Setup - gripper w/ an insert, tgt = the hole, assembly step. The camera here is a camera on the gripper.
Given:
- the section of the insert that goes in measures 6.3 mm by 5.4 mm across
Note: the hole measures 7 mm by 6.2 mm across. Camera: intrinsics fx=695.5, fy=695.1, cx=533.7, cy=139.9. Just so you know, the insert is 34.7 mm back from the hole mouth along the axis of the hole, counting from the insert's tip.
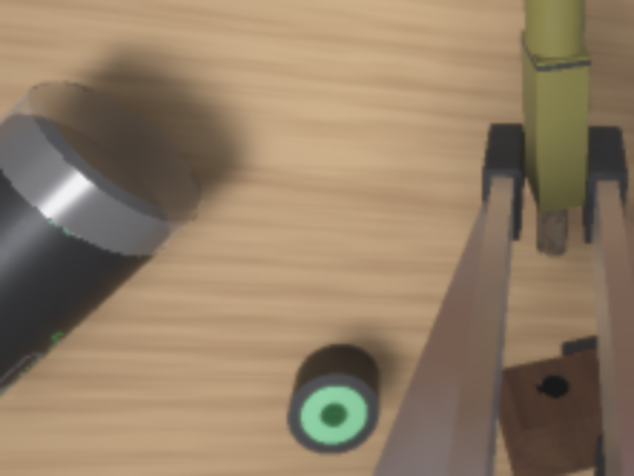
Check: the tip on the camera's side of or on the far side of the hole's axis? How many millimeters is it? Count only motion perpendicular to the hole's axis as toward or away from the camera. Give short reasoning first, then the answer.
Tip at (554, 248), hole at (555, 385)
Gap along the axis ≈ 34.7 mm
Pushed straight in, it lands at (548, 361)
Its miss has a component of 24.1 px away from the camera
Scale that way ≈ 3.55 px/mm
Offset = 24.1 / 3.55 = 6.8 mm
Answer: Far side, 6.8 mm
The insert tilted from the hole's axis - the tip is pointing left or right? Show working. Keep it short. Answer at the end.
Tip at (554, 248)
50 mm back along its center line: (554, 28)
If it were straight, that would be at (565, 23)
The difference has a component of 10.3 px left
At about 5.97 px/mm, that's 10.3 / 5.97 = 1.7 mm
Its back end leans asin(1.7 / 50) = 2° that way, so its tip points right
Answer: Right
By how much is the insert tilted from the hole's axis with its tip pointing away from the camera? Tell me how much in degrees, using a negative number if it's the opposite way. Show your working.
Tip at (554, 248)
50 mm back along its center line: (554, 28)
If it were straight, that would be at (565, 23)
The difference has a component of 4.9 px towards the camera
At about 2.37 px/mm, that's 4.9 / 2.37 = 2.1 mm
Its back end leans asin(2.1 / 50) = 2° that way, so its tip points away from the camera
Answer: 2
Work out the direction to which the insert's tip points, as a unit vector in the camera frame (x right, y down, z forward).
[0.01, 0.82, 0.57]
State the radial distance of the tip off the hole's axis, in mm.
7.0 mm
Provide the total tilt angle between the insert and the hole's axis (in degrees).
3°
